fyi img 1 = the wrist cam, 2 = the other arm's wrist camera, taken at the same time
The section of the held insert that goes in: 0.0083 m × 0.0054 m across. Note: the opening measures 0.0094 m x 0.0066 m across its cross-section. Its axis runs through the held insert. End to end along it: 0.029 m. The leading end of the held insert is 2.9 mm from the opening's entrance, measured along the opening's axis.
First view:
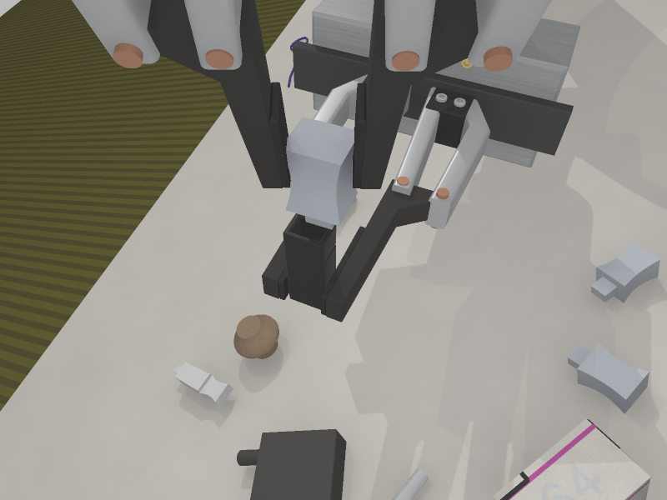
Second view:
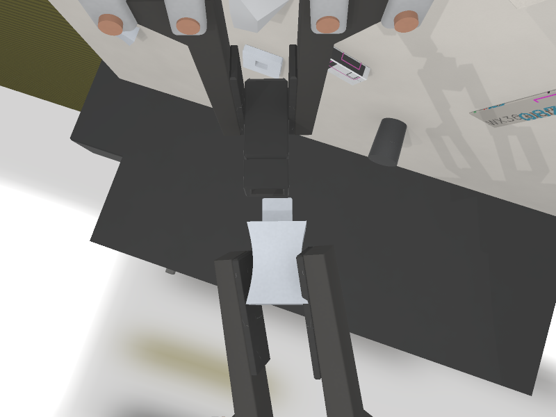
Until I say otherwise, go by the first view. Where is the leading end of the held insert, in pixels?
(322, 219)

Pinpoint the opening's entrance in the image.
(309, 228)

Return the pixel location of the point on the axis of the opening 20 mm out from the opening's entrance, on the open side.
(307, 177)

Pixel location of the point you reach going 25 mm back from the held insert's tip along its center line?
(321, 151)

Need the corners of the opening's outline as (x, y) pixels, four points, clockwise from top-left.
(300, 215), (329, 225), (319, 241), (290, 231)

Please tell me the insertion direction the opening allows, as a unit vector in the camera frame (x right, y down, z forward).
[0.00, 0.63, 0.77]

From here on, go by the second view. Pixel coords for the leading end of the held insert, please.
(277, 200)

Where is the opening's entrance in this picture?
(266, 192)

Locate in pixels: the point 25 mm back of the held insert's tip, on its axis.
(277, 289)

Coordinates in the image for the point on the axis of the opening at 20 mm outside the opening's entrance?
(266, 261)

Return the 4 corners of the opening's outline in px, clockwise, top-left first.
(249, 189), (283, 189), (283, 195), (251, 195)

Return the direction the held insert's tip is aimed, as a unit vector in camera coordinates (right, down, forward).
[0.00, -0.97, 0.23]

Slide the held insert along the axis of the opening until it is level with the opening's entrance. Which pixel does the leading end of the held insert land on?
(277, 190)

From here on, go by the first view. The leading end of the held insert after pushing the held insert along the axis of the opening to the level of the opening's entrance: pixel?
(322, 226)

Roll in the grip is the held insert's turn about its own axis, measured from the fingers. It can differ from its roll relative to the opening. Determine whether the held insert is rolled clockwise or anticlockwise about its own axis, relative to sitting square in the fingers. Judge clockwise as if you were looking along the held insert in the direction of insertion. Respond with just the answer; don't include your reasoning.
Clockwise

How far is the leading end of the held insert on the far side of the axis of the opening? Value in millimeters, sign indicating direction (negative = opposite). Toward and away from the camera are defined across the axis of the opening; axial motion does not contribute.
1

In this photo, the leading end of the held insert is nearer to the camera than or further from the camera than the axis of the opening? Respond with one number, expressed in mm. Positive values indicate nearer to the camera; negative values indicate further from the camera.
-1

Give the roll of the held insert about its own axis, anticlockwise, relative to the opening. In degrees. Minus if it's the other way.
2

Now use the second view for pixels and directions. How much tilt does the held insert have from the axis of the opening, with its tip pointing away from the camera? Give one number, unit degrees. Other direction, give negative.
0
